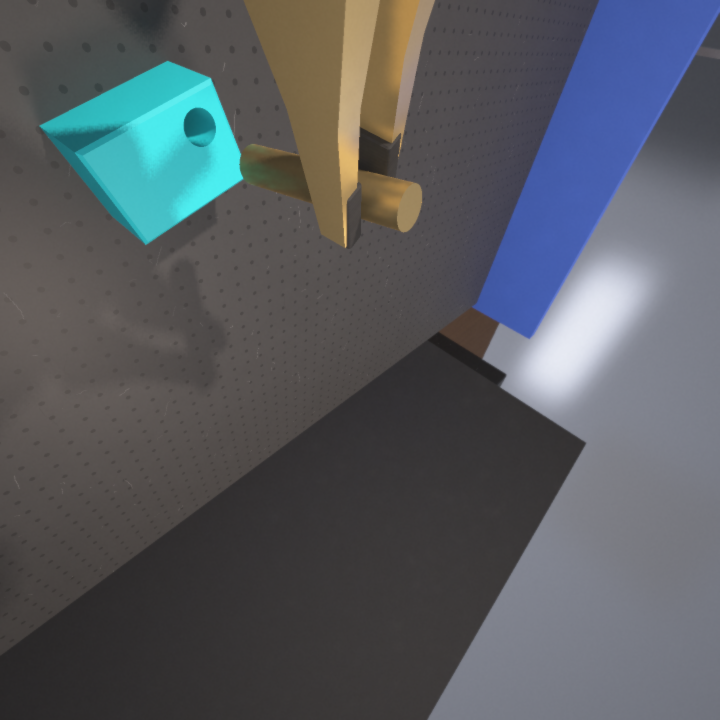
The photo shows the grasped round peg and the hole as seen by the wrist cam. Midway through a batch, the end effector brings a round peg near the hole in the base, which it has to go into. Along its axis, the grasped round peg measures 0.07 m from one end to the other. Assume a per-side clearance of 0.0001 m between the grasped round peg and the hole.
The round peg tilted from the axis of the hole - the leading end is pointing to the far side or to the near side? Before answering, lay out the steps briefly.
If it were straight, the round peg would be seen about 39° from end-on
It's seen about 41° from end-on
Its tail end leans 41 - 39 = 2° to the far side, so its leading end points to the near side
Answer: near side
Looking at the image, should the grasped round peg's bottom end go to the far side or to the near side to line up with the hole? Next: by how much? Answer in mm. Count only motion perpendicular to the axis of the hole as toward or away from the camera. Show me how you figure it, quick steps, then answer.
Leading end at (254, 165), hole at (200, 127)
Gap along the axis ≈ 35.3 mm
Pushed straight in, it lands at (204, 138)
Its miss has a component of 7.0 px to the far side
Scale that way ≈ 2.35 px/mm
Offset = 7.0 / 2.35 = 3.0 mm
Answer: 3.0 mm to the near side
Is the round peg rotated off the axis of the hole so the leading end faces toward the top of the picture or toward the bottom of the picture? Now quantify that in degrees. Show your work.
Leading end at (254, 165)
50 mm back along its center line: (356, 193)
If it were straight, that would be at (346, 213)
The difference has a component of 22.6 px toward the top of the picture
At about 3.22 px/mm, that's 22.6 / 3.22 = 7.0 mm
Its tail end leans asin(7.0 / 50) = 8° that way, so its leading end points toward the bottom of the picture
Answer: 8° down
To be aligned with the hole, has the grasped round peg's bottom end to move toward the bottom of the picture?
no
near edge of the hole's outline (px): (184, 119)
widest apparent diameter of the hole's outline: 40 px
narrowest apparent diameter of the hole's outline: 32 px
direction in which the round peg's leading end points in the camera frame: [-0.80, -0.41, 0.44]
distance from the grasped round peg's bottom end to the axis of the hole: 4.3 mm
